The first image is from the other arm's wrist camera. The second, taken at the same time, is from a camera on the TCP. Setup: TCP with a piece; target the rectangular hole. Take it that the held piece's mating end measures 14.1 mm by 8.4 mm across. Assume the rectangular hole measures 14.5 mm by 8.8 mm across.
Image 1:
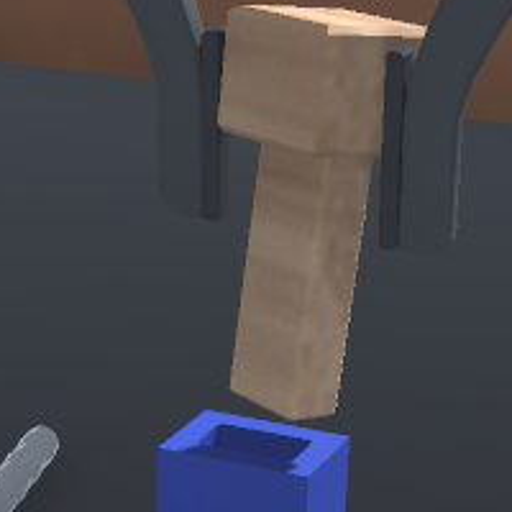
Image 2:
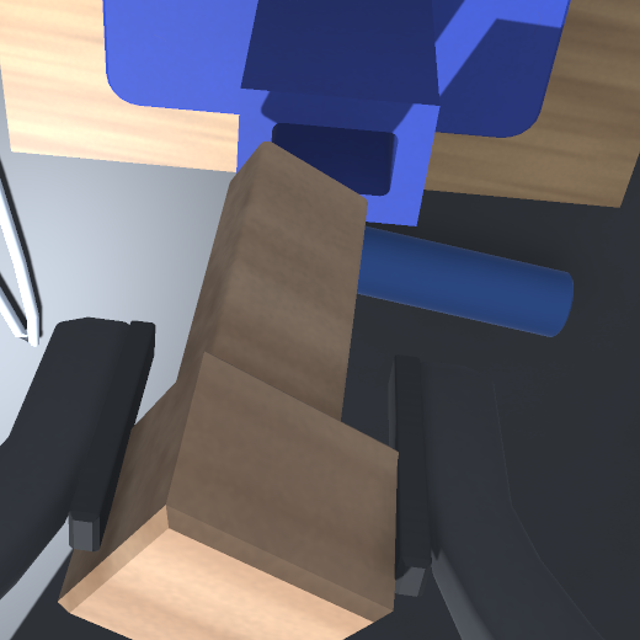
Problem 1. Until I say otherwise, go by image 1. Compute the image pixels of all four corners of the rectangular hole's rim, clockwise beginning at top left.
[195, 443], [220, 423], [314, 440], [291, 461]
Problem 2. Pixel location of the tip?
[281, 403]
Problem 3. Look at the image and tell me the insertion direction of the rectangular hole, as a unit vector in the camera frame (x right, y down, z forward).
[-0.02, 0.93, 0.36]
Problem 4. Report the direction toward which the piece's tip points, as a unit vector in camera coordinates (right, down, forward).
[-0.11, 0.95, 0.31]
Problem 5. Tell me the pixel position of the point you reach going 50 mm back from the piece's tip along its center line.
[331, 40]
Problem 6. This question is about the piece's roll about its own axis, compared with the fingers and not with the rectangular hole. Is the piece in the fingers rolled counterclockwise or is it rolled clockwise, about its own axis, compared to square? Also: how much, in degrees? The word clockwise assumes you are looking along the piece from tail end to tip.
Clockwise, 27.2°
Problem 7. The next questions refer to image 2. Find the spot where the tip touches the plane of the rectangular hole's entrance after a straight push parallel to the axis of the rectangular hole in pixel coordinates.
[302, 160]
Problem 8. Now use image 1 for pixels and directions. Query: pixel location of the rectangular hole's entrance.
[254, 441]
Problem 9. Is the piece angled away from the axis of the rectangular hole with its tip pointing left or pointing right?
Left
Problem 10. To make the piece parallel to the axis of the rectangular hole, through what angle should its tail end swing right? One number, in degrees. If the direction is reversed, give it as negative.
-4.9
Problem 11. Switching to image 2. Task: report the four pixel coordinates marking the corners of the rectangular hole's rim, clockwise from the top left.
[272, 121], [399, 133], [388, 196], [268, 185]
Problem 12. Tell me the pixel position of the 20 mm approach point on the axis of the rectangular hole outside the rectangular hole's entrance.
[325, 266]
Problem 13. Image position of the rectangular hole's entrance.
[332, 160]
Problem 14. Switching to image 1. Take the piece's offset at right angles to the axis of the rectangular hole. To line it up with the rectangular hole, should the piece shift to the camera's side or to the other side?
the other side
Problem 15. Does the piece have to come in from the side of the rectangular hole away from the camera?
No
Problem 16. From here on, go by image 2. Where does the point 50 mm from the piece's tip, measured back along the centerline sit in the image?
[221, 582]
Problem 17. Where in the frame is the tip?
[298, 190]
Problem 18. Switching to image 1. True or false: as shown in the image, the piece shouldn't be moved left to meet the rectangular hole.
False
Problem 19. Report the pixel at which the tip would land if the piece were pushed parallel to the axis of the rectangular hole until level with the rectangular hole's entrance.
[279, 445]
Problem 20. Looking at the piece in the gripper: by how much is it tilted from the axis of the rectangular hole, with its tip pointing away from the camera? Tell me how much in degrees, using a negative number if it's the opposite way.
-3.4
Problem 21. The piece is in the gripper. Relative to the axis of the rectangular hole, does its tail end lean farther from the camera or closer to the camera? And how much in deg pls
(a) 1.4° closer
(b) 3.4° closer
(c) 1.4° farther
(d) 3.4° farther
d
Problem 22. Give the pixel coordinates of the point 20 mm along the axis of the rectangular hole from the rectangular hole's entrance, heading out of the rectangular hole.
[260, 306]
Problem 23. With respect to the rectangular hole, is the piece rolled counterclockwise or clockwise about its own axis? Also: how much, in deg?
Clockwise, 29.0°
